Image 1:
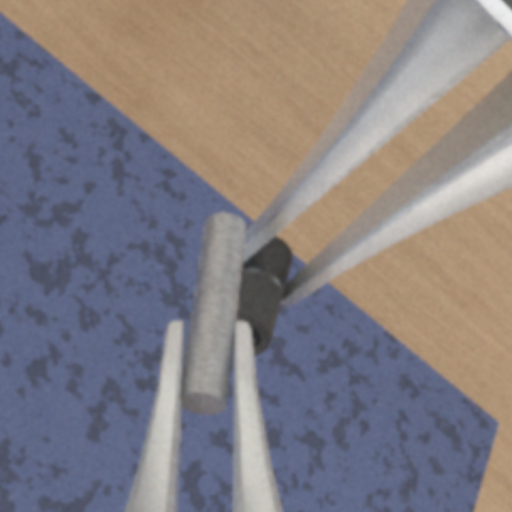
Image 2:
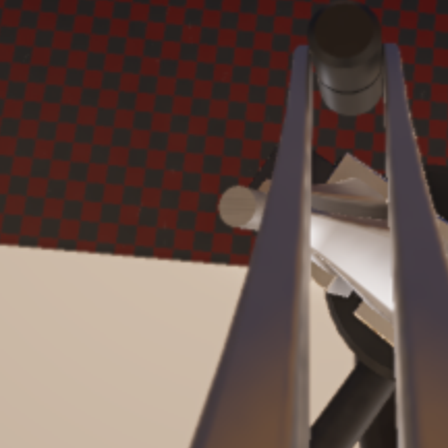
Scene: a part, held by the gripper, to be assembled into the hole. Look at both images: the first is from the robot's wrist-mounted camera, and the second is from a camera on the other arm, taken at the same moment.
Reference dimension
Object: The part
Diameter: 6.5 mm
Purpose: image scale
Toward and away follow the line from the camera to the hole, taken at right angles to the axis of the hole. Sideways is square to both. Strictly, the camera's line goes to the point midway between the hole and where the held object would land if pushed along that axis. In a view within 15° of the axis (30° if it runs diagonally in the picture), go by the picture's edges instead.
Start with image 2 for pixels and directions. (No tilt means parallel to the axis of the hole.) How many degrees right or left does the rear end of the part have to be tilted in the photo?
14.6° left.
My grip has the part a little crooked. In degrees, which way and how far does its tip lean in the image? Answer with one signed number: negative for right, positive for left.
14.6°
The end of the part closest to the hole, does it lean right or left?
It leans left.
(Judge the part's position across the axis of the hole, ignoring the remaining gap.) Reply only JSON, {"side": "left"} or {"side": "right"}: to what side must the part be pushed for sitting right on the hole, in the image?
{"side": "right"}
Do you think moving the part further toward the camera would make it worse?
Yes
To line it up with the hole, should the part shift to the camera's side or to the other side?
the other side
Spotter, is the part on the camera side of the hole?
Yes
